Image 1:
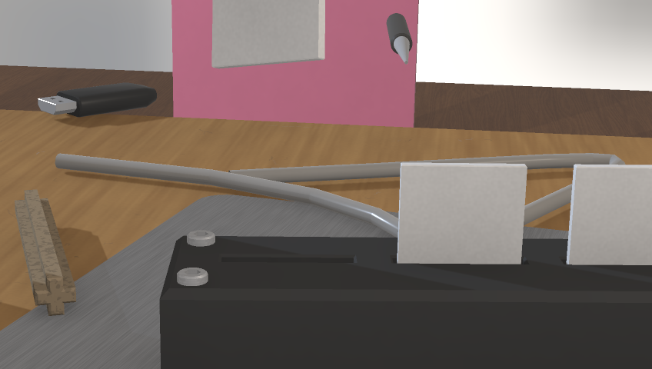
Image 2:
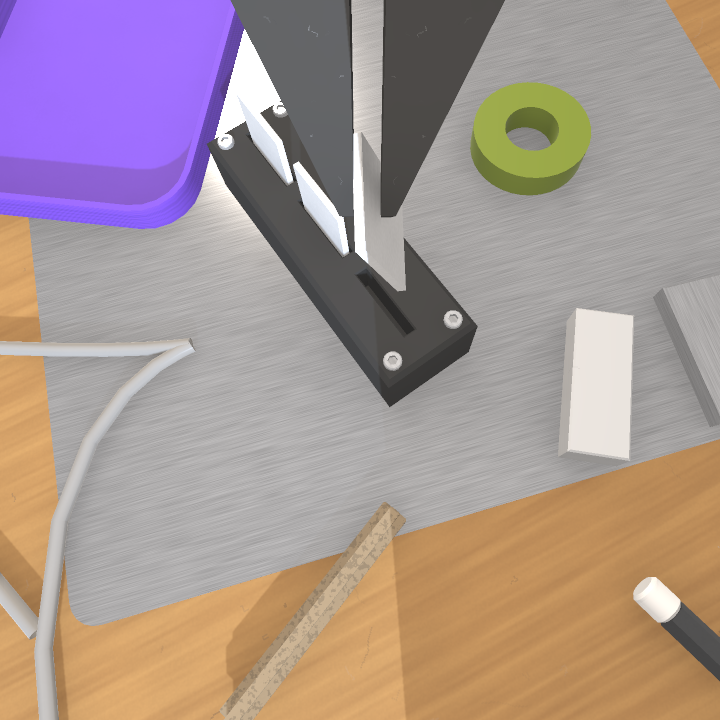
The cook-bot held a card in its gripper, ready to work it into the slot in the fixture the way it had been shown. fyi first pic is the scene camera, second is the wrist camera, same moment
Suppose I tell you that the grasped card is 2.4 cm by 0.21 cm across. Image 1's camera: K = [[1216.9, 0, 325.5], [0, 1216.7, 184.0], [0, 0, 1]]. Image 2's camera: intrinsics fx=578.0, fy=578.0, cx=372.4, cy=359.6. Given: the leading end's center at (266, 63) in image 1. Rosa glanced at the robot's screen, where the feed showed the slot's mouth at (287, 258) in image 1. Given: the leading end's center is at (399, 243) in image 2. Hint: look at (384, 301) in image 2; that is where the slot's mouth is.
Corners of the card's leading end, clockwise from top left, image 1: (211, 67), (318, 58), (324, 59), (218, 68)
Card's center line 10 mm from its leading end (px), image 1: (267, 9)
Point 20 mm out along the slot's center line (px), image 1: (288, 158)
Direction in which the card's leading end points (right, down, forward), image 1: [-0.01, 1.00, -0.04]
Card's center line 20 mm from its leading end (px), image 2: (376, 213)
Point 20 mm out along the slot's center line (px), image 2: (383, 271)
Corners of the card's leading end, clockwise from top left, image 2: (393, 197), (402, 196), (406, 290), (397, 291)
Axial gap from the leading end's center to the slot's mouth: 38.6 mm
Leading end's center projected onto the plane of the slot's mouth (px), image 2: (399, 306)
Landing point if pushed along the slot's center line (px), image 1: (265, 262)
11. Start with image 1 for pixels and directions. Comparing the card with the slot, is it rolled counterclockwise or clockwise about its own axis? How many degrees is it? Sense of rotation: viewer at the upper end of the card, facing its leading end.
35° clockwise
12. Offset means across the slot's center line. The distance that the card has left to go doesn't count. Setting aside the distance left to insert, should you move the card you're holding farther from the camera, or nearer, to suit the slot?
Farther
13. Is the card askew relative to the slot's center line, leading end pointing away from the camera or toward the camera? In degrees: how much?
18° toward
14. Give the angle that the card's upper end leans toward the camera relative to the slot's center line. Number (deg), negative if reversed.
-18
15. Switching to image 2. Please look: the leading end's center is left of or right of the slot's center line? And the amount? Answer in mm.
4.5 mm right
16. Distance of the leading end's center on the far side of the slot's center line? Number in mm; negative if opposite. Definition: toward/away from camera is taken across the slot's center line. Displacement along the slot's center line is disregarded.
-2.1
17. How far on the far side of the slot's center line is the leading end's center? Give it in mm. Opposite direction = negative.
-2.1
